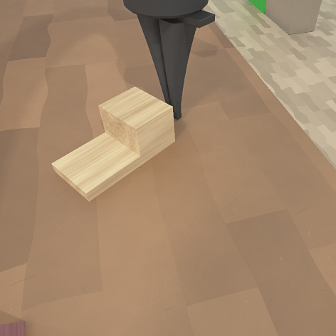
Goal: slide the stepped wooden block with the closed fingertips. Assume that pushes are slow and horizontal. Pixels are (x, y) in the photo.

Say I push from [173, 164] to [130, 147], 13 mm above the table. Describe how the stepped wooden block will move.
It slides, and turns clockwise by about 10° (seen from above).
